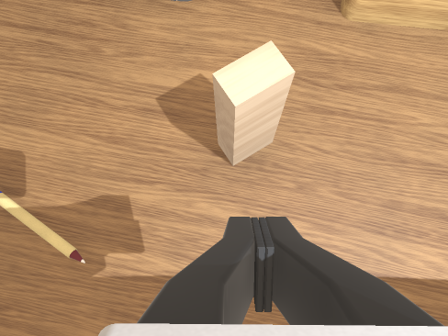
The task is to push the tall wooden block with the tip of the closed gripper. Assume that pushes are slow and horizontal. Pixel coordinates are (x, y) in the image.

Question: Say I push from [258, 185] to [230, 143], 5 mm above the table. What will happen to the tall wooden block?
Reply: It slides, and turns clockwise by about 50° (seen from above).
